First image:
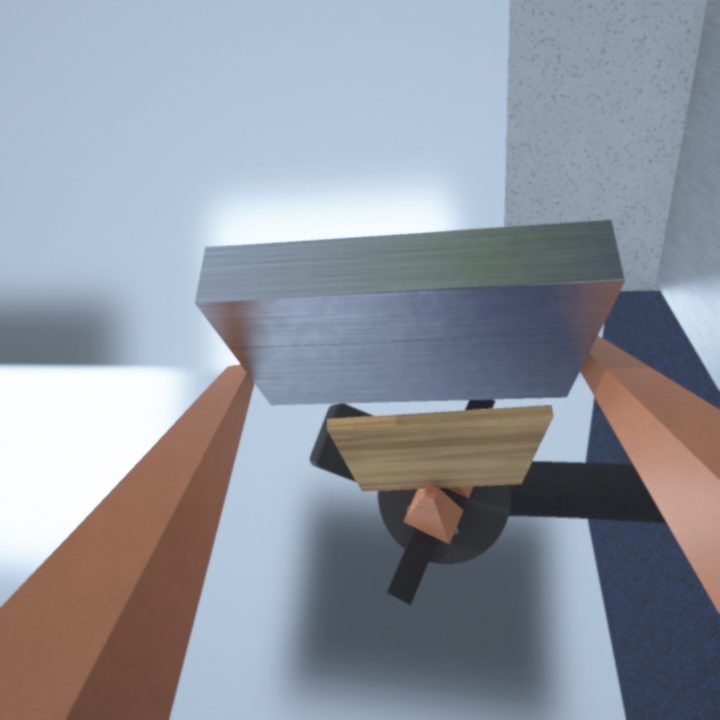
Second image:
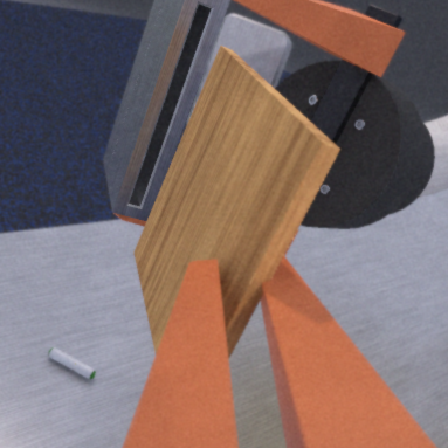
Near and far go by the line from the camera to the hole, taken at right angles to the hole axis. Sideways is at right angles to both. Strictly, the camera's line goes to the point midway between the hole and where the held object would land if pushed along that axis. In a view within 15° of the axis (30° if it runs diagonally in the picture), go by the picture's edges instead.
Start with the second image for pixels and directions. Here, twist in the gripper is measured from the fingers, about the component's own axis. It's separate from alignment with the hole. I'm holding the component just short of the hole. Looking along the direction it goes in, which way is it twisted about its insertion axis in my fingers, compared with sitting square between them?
Clockwise

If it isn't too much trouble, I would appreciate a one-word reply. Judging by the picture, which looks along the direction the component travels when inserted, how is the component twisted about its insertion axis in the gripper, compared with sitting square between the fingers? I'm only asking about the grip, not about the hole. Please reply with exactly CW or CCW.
CW

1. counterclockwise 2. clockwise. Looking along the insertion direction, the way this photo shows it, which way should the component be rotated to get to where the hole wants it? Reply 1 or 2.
1

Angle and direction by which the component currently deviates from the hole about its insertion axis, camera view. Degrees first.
2° clockwise

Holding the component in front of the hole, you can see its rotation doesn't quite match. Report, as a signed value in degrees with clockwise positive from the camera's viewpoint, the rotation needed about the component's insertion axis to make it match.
-2 degrees

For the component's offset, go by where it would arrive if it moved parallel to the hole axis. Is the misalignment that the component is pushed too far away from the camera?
Yes

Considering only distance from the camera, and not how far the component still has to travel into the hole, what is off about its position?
It is too far from the camera

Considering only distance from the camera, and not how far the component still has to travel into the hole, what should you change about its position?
Move it closer to the camera
